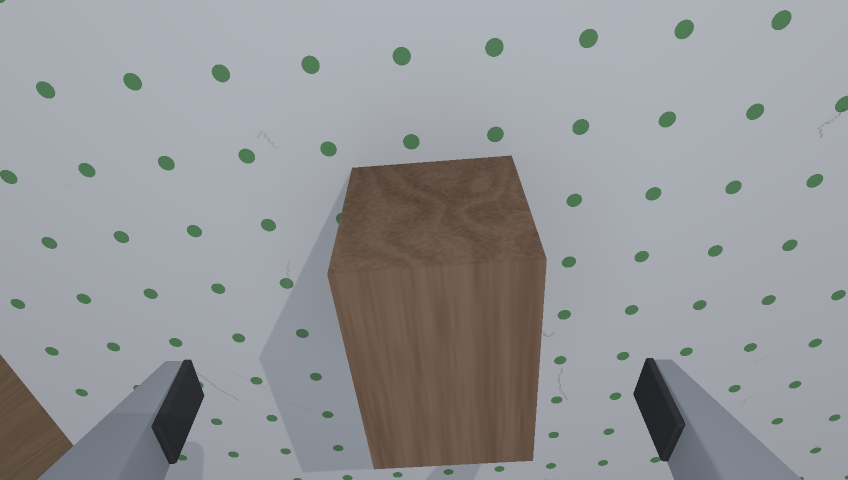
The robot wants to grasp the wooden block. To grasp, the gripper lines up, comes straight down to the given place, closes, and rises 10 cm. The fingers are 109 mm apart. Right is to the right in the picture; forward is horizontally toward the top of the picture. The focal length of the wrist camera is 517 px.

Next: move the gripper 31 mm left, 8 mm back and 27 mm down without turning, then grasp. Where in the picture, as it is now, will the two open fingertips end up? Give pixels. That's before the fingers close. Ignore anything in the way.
[132, 324] and [497, 323]

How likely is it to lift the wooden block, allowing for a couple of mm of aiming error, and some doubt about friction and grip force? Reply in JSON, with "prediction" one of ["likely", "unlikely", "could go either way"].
{"prediction": "unlikely"}

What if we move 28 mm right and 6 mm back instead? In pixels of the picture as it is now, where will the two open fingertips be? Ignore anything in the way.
[315, 393] and [741, 391]

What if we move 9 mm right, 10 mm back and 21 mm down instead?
[263, 343] and [635, 342]
